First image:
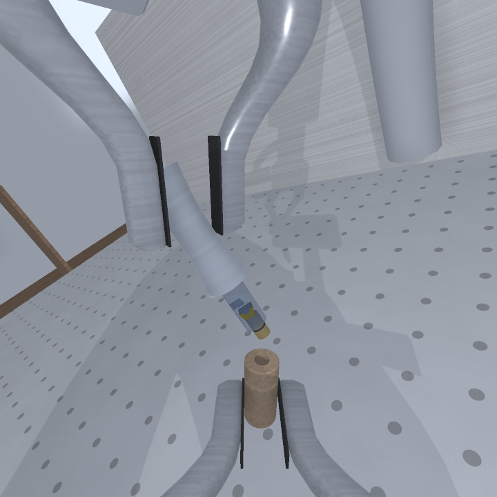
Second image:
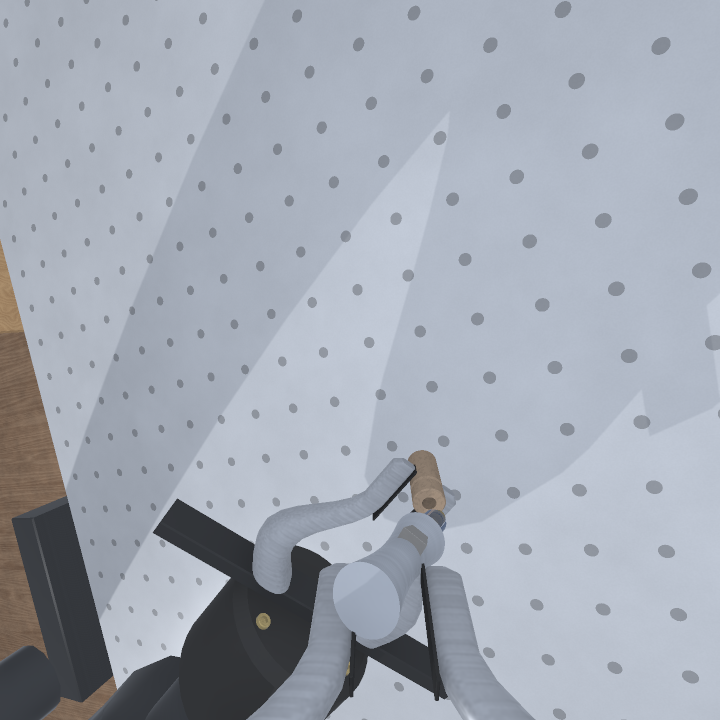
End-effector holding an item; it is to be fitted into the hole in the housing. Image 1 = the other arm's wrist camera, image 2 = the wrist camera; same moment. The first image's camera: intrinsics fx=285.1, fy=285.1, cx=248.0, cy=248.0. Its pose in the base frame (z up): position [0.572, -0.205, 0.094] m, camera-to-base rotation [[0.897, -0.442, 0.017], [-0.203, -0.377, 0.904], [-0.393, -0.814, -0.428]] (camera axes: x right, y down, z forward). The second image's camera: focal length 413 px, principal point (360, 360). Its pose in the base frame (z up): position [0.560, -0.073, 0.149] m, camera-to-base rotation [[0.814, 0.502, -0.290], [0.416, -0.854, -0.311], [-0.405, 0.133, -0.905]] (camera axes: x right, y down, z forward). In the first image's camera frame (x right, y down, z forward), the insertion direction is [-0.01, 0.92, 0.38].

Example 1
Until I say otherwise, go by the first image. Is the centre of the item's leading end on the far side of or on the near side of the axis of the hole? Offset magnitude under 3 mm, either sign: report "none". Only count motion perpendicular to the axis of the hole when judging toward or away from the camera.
none

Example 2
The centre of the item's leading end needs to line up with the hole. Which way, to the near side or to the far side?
near side

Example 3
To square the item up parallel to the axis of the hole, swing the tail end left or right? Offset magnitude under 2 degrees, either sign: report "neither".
right

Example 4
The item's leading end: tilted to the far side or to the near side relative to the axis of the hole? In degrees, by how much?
near side, 1.4 degrees
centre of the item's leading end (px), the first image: (264, 334)
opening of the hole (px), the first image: (261, 359)
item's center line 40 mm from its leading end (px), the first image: (185, 220)
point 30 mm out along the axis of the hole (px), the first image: (264, 269)
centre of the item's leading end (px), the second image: (438, 517)
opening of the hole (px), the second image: (429, 503)
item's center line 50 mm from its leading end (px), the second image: (371, 593)
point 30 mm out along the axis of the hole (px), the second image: (444, 584)
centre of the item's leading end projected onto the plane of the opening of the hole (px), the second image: (434, 499)
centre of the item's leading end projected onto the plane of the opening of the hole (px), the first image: (263, 354)
